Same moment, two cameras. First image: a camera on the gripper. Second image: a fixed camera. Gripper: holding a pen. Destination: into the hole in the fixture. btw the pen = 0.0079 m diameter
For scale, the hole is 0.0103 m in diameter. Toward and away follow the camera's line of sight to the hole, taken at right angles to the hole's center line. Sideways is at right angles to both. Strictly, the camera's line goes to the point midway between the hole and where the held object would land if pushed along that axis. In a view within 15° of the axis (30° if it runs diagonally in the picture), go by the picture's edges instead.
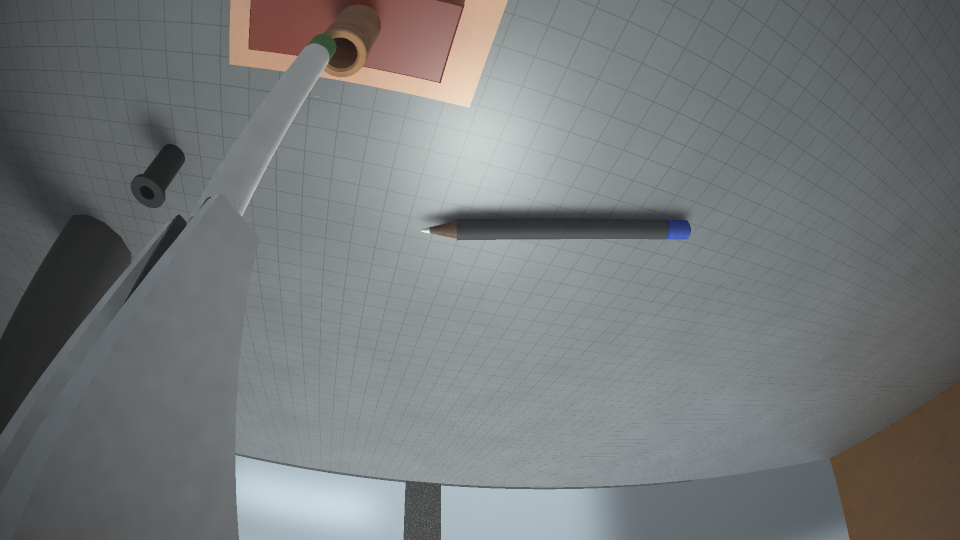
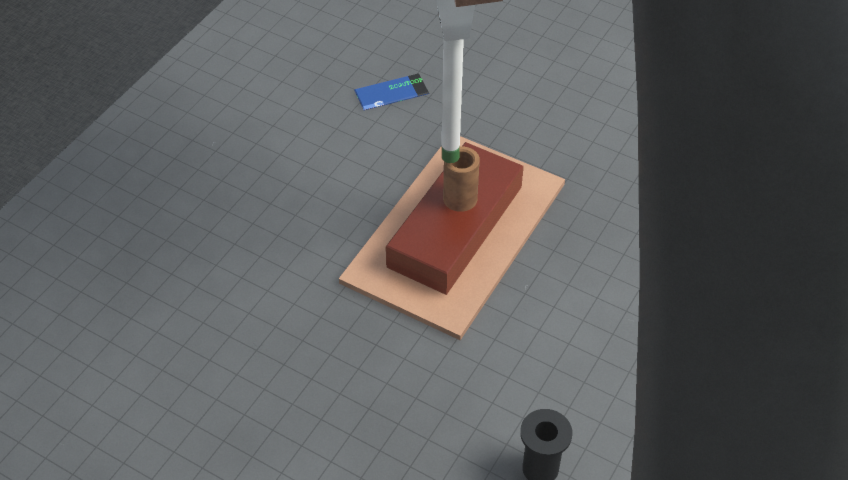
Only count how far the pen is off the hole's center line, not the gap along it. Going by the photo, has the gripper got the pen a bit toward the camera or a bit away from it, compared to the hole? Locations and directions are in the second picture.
A bit toward the camera, 3 mm.
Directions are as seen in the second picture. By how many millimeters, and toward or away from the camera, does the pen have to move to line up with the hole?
3 mm away from the camera.
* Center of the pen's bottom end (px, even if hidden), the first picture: x=323, y=45
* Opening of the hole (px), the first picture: x=339, y=54
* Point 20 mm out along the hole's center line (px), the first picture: x=321, y=83
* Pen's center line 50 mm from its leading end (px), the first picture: x=259, y=140
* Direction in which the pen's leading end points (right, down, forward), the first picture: [-0.02, -0.76, 0.65]
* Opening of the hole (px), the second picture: x=461, y=158
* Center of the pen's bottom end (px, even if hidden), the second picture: x=450, y=158
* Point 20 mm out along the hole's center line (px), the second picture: x=462, y=126
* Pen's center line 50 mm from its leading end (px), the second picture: x=452, y=73
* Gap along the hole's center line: 3 mm
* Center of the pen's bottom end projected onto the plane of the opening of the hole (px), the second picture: x=450, y=162
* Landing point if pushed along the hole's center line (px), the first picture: x=326, y=41
